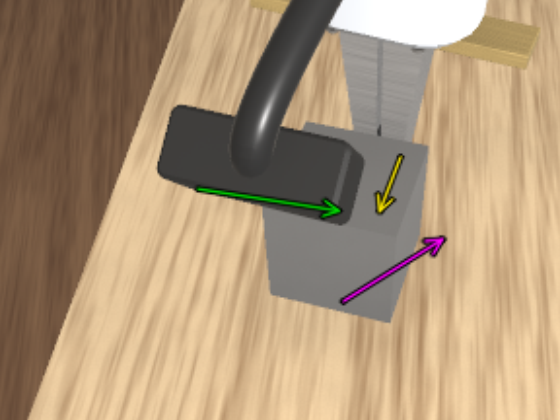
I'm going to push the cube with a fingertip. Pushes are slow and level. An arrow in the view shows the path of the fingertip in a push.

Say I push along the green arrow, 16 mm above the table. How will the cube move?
It slides, and turns clockwise by about 20° (seen from above).
